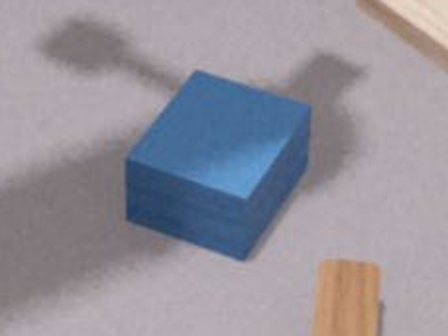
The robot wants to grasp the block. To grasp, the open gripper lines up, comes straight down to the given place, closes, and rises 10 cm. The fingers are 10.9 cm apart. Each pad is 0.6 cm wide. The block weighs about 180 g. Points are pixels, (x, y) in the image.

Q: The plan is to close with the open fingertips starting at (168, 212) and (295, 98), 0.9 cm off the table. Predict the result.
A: A finger hits the block on the way in.
